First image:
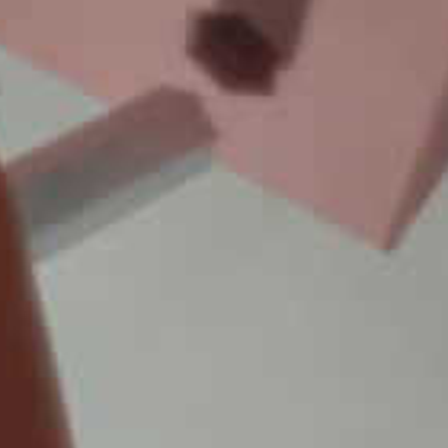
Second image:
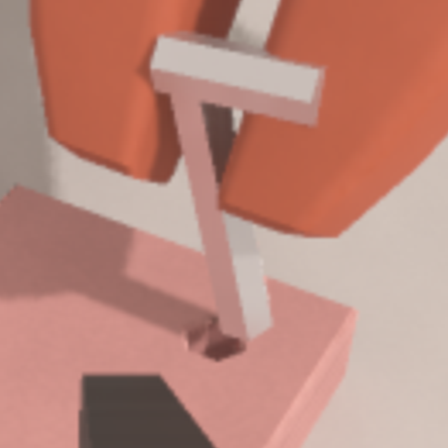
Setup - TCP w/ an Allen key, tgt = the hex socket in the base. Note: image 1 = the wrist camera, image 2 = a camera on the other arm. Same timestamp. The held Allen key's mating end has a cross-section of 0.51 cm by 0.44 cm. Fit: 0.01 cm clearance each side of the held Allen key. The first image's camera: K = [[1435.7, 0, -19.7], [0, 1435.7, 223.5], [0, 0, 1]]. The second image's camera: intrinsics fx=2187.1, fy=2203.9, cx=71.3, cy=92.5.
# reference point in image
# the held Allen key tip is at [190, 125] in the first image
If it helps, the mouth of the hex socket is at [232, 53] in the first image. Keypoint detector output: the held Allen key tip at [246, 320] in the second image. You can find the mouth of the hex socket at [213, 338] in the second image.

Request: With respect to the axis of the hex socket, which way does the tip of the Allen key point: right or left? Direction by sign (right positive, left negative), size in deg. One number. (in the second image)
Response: 14
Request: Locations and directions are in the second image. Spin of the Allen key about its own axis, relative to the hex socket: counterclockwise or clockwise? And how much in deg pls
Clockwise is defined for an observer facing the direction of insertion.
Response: clockwise, 1°
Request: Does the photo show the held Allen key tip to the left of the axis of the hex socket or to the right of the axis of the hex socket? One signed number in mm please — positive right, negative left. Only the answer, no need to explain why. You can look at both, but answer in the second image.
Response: 2.6
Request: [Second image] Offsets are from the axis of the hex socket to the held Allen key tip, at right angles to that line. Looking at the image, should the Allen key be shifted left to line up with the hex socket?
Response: Yes
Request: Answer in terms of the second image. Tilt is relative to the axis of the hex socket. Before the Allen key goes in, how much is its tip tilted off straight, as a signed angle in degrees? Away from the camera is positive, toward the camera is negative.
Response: +13°
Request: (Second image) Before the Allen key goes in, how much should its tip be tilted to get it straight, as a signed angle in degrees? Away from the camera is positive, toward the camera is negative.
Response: -13°
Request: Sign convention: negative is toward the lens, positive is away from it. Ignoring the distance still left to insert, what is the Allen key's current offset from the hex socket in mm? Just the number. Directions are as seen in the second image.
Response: -1.0
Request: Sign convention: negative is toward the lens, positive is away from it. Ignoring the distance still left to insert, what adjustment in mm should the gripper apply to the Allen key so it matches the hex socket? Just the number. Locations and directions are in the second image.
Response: 1.0
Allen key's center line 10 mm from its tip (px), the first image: [43, 202]
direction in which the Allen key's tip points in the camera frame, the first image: [0.79, -0.41, 0.46]
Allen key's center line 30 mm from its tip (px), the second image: [195, 74]
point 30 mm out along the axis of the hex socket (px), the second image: [258, 50]
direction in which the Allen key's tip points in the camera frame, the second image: [0.19, 0.70, 0.69]
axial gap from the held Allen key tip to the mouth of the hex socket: 3.3 mm
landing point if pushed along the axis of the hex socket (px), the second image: [241, 350]
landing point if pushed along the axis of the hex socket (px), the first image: [222, 86]
